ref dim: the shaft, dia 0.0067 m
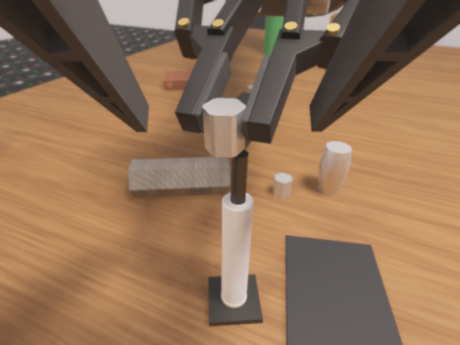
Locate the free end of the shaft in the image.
[239, 153]
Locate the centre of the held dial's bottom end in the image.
[224, 147]
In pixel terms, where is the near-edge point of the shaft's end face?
[239, 157]
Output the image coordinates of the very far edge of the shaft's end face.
[239, 148]
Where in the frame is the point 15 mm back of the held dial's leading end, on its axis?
[224, 109]
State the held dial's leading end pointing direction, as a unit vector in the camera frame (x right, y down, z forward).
[0.01, 0.79, 0.61]
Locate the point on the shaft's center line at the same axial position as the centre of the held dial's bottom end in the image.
[240, 141]
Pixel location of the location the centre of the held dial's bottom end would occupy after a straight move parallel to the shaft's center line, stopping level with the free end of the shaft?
[224, 159]
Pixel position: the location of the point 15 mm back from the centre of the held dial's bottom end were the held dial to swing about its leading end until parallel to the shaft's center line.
[225, 108]
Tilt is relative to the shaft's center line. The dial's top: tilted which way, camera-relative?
Toward the camera.
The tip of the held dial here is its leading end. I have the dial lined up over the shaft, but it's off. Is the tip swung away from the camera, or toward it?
Away from the camera.
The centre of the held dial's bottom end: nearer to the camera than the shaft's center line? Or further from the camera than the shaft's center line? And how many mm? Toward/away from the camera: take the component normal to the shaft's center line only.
nearer, 4.5 mm
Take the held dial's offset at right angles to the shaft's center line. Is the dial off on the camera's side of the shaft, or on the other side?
the camera's side
